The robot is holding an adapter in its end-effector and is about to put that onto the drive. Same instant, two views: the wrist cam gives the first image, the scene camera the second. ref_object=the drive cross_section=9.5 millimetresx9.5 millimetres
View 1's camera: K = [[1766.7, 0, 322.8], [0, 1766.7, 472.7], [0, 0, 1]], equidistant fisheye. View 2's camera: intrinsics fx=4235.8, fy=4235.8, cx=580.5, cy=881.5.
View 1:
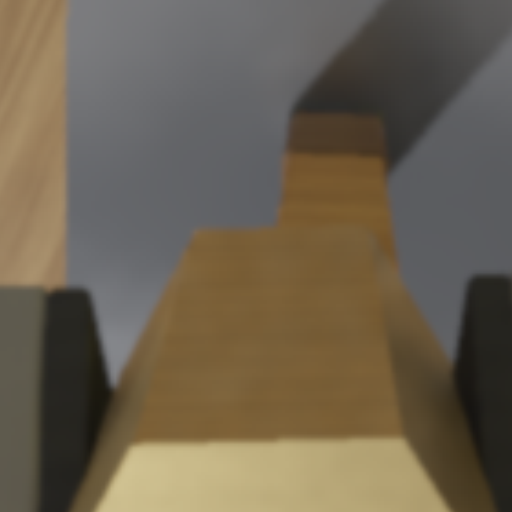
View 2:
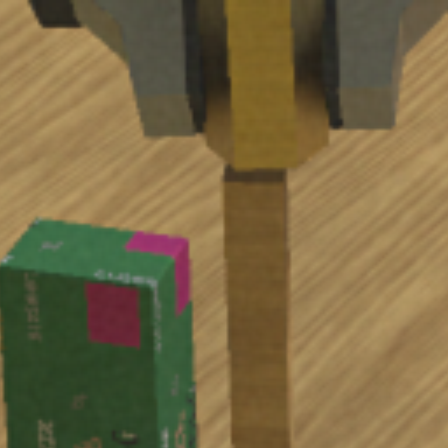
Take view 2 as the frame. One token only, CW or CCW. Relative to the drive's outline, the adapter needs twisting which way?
CW
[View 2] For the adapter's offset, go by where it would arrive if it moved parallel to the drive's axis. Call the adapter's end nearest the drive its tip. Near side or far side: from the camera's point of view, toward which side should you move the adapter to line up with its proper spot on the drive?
Far side
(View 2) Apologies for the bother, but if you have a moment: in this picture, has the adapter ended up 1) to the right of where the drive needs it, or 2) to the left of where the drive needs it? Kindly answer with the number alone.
1
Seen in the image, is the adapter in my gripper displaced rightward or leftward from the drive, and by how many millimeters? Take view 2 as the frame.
Rightward, 2 mm
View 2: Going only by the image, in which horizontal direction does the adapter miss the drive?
Rightward
